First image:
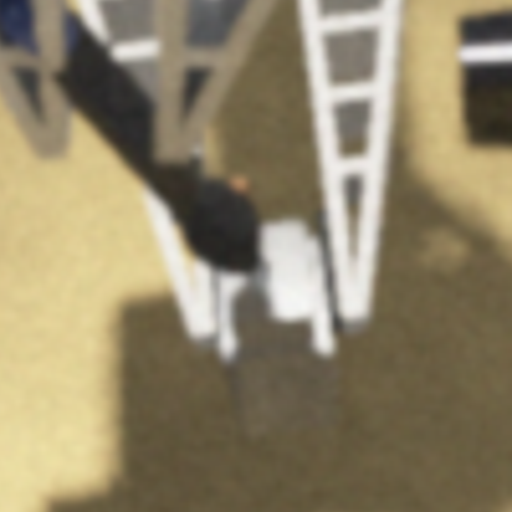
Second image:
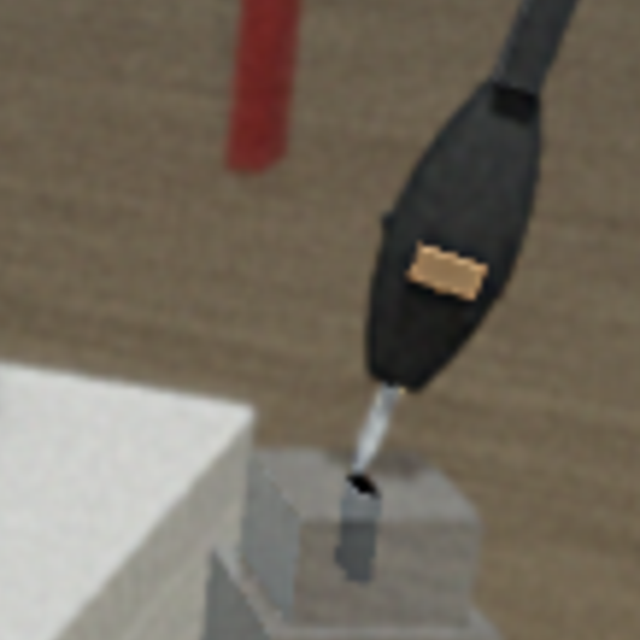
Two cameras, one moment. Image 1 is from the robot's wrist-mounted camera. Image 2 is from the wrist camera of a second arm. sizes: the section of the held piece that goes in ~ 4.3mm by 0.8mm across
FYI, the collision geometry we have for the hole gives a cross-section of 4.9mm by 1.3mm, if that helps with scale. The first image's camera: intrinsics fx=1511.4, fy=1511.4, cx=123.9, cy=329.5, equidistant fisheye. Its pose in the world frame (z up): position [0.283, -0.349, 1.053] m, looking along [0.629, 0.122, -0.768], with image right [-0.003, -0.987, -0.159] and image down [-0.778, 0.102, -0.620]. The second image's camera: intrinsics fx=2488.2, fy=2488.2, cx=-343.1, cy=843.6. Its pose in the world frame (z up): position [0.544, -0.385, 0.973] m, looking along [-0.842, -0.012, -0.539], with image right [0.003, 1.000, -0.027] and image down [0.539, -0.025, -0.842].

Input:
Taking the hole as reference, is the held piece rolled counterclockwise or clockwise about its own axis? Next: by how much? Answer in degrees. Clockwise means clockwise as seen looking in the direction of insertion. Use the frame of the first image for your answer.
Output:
Unclear from this view: probably between 39° clockwise and 2° counterclockwise. I'd look again from closer, or from another side.
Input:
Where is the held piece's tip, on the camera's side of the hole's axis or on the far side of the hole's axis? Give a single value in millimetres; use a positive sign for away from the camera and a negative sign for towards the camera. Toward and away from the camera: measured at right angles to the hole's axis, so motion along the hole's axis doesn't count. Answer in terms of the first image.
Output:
-1.7
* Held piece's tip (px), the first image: [266, 281]
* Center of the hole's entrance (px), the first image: [266, 271]
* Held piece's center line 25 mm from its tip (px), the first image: [181, 181]
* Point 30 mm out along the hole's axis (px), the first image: [236, 121]
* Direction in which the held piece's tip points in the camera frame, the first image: [0.45, 0.42, 0.79]
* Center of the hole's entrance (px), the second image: [362, 483]
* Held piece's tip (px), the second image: [356, 470]
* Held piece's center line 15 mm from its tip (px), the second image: [456, 227]
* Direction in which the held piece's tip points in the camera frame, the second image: [-0.28, 0.89, 0.37]
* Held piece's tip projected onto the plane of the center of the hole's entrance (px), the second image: [356, 475]
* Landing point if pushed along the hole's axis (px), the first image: [267, 282]
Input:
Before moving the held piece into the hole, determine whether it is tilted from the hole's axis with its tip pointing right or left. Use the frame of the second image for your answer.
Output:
Left
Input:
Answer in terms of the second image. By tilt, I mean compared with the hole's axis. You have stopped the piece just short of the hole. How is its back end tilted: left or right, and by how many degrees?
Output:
Right, 15°
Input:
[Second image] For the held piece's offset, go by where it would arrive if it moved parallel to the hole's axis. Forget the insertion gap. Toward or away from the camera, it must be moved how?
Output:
Toward the camera
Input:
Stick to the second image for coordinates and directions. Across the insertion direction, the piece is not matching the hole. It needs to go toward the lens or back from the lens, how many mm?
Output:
Toward the lens, 1.6 mm.
